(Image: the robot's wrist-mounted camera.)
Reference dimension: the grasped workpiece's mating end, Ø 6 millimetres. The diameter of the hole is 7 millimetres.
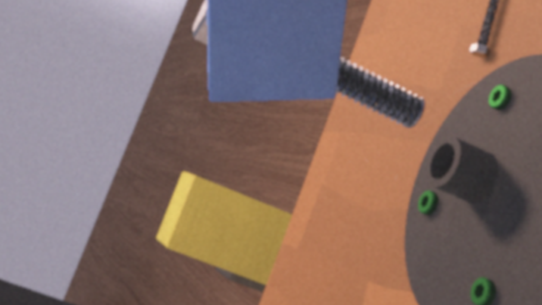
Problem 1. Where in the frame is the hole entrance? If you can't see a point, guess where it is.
(442, 161)

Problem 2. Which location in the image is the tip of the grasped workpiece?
(416, 113)

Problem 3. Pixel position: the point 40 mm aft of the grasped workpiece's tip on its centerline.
(208, 9)

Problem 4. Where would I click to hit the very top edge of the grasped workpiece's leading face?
(423, 98)

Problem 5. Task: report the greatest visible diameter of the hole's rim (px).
38 px

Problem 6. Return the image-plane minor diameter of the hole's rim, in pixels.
21 px

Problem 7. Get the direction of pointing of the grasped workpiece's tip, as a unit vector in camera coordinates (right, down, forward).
[0.89, 0.44, 0.13]

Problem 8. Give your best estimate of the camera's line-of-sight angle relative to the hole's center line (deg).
58.1 degrees

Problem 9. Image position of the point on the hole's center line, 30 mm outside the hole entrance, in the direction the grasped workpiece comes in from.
(299, 97)

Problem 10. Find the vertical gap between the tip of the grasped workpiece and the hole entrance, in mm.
11.3 mm

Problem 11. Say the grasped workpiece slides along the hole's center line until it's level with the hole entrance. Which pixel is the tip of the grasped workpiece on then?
(469, 138)

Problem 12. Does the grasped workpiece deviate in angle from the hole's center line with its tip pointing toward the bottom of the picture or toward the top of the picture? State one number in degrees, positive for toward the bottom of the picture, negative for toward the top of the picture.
+1.8

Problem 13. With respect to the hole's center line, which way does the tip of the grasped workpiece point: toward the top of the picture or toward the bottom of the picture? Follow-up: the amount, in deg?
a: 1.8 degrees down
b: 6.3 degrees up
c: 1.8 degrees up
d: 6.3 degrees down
a

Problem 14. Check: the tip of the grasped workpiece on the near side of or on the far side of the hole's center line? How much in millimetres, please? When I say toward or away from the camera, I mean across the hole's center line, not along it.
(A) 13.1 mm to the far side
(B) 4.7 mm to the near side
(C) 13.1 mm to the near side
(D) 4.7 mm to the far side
B

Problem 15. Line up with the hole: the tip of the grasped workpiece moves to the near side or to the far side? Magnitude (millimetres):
Far side, 4.7 mm

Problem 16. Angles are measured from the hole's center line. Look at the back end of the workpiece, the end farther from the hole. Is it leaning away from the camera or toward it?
Away

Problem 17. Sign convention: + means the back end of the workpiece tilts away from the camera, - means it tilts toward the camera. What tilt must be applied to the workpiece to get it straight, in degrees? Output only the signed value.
-7.0
